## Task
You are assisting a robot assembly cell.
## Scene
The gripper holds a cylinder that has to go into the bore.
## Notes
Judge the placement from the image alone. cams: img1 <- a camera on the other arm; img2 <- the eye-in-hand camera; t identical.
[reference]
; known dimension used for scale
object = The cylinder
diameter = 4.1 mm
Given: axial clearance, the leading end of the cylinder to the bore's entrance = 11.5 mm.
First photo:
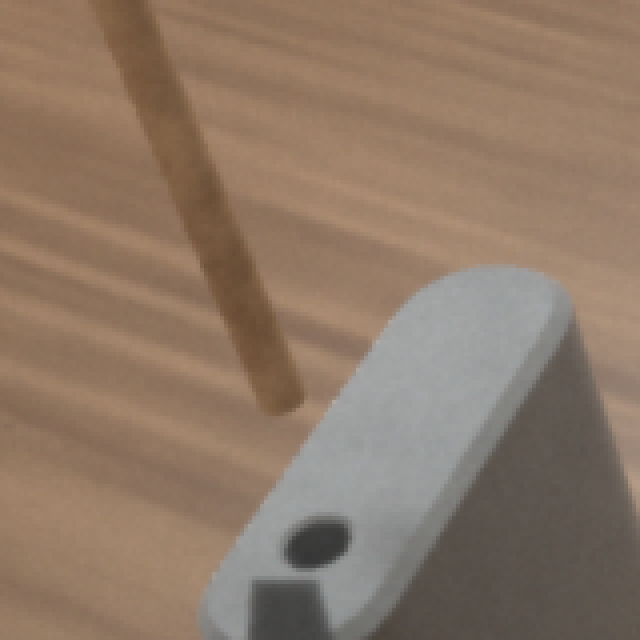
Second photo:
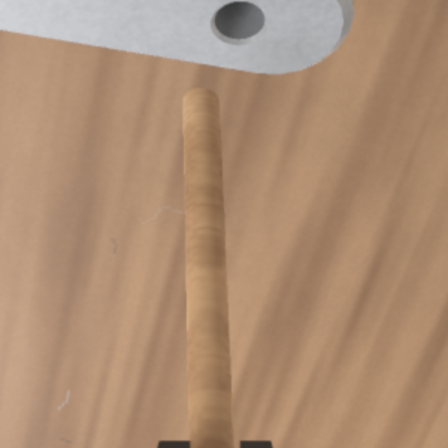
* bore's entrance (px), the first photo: [315, 541]
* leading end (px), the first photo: [283, 399]
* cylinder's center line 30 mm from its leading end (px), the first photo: [158, 97]
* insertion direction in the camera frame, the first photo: [0.34, 0.76, 0.55]
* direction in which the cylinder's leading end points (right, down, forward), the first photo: [0.34, 0.76, 0.55]
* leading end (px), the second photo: [201, 101]
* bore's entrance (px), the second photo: [239, 23]
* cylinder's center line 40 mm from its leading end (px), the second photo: [211, 427]
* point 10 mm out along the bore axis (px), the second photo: [243, 88]
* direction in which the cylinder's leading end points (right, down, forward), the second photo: [-0.04, -0.85, 0.53]
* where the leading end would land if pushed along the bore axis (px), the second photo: [198, 26]
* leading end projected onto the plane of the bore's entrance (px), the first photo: [325, 502]

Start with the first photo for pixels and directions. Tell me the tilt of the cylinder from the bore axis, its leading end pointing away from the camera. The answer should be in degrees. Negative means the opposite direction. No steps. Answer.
0

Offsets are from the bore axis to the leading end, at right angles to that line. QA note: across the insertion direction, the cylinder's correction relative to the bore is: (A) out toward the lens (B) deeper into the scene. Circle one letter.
A

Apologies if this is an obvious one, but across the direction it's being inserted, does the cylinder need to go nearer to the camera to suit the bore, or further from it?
nearer

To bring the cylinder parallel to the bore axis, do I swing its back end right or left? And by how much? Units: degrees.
0°
